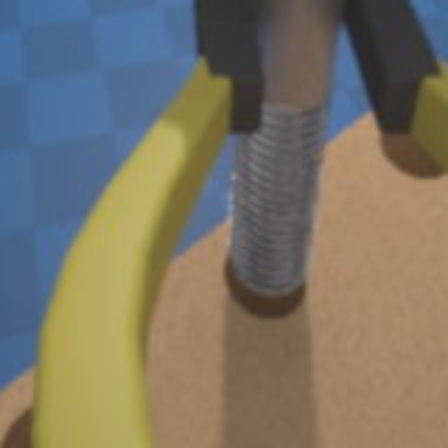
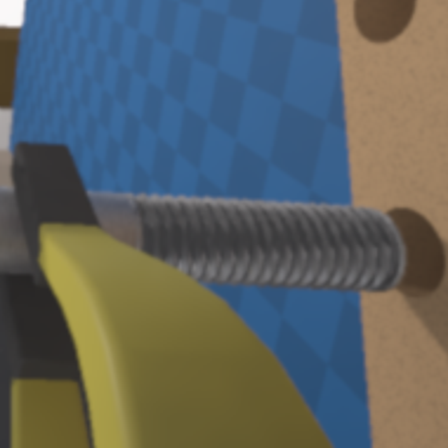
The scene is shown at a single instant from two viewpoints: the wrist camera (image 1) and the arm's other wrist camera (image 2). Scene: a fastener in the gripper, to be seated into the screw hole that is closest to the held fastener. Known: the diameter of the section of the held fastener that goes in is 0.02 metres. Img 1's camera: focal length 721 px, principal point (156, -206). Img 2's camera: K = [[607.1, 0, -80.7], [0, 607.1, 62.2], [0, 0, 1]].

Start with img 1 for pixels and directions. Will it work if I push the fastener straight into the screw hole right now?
Yes. It's lined up and straight, so slide it straight in.
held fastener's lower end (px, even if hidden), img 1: (268, 255)
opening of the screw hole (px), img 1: (265, 275)
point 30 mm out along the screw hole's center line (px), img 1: (273, 194)
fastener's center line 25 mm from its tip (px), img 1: (274, 186)
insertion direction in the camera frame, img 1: [0.00, 0.90, 0.43]
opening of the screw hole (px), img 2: (406, 251)
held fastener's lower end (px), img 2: (375, 249)
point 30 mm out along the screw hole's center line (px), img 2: (283, 244)
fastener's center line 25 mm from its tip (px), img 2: (272, 243)
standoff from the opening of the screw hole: 7.8 mm
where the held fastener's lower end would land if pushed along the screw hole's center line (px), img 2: (407, 251)
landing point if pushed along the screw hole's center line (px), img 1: (266, 275)
